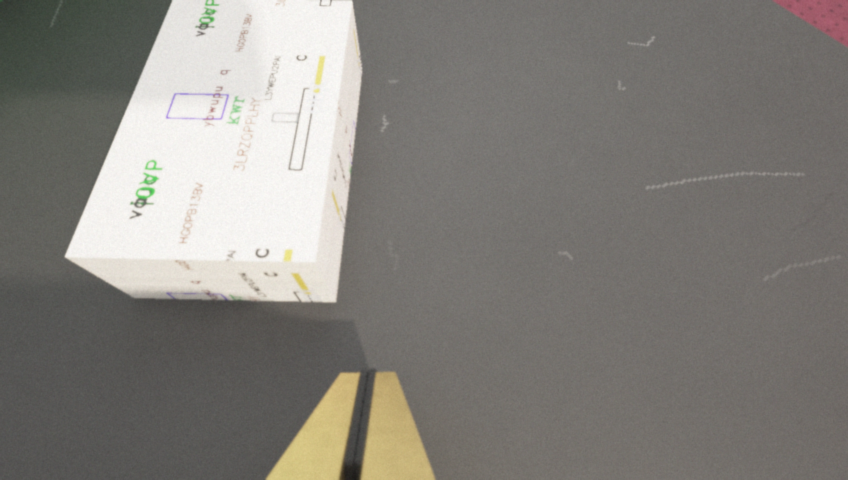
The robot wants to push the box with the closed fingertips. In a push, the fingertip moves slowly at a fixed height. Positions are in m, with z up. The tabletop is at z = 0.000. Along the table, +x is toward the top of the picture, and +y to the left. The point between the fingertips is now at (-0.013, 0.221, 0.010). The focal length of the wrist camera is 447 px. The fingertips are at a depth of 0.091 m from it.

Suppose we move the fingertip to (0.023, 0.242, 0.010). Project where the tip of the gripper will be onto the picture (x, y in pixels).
(292, 235)

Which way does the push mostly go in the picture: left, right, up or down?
up

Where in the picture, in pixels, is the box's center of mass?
(249, 140)

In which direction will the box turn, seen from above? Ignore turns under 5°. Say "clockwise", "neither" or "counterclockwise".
neither
